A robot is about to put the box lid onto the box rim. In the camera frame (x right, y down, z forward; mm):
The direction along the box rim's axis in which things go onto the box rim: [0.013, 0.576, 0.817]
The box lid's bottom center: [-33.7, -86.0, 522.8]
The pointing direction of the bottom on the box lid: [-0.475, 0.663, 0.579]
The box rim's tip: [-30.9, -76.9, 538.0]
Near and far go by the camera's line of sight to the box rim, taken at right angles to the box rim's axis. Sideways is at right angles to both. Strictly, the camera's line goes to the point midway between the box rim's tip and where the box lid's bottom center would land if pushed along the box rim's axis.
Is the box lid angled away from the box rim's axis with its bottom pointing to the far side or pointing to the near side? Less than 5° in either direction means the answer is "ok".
Near side
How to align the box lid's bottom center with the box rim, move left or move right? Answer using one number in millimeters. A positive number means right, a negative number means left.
+2.8
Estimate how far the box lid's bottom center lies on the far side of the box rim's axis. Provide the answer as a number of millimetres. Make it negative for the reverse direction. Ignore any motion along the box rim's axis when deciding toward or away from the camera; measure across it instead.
-1.0
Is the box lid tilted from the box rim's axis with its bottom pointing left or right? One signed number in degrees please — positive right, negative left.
-30
